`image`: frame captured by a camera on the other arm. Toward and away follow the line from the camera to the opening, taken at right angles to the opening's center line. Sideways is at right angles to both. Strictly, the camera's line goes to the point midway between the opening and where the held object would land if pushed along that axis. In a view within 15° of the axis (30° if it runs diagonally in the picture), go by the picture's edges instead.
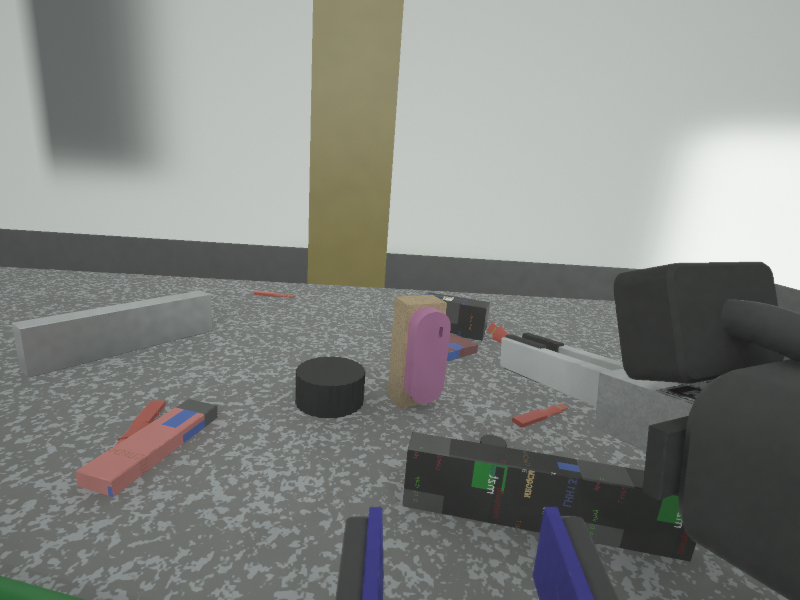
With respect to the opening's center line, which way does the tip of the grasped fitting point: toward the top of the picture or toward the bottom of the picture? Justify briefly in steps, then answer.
Tip at (490, 326)
10 mm back along its center line: (497, 333)
If it were straight, that would be at (499, 331)
The difference has a component of 1.9 px toward the bottom of the picture
At about 1.56 px/mm, that's 1.9 / 1.56 = 1.2 mm
Its tail end leans asin(1.2 / 10) = 7° that way, so its tip points toward the top of the picture
Answer: Up
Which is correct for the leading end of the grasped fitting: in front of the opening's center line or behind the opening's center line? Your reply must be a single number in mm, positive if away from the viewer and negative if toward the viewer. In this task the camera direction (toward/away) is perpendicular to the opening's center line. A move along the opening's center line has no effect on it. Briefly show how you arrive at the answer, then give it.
Tip at (490, 326), opening at (440, 332)
Gap along the axis ≈ 18.8 mm
Pushed straight in, it lands at (474, 317)
Its miss has a component of 20.6 px away from the viewer
Scale that way ≈ 1.16 px/mm
Offset = 20.6 / 1.16 = 17.8 mm
Answer: +17.8
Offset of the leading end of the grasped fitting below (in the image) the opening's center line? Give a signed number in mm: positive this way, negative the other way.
-20.6
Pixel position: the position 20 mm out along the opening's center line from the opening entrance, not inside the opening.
(456, 343)
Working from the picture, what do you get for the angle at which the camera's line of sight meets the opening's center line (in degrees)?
37 degrees
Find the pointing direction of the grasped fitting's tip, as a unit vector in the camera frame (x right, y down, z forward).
[-0.30, -0.35, 0.89]
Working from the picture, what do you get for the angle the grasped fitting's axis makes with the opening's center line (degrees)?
8 degrees
